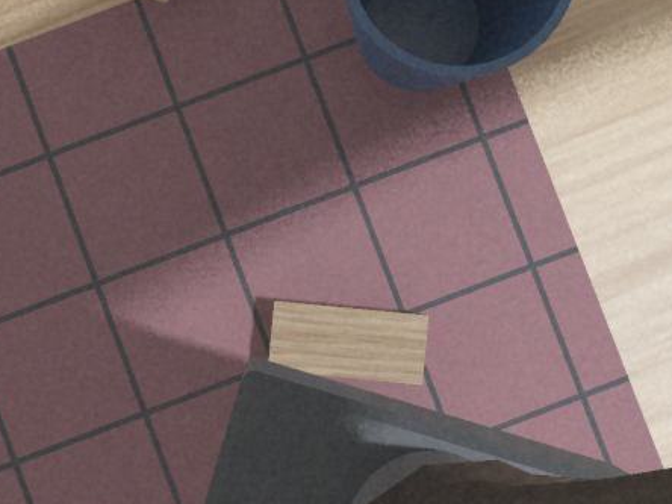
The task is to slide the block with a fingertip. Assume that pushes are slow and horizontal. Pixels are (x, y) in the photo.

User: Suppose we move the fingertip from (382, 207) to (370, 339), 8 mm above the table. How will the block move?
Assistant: It slides, and turns clockwise by about 20° (seen from above).
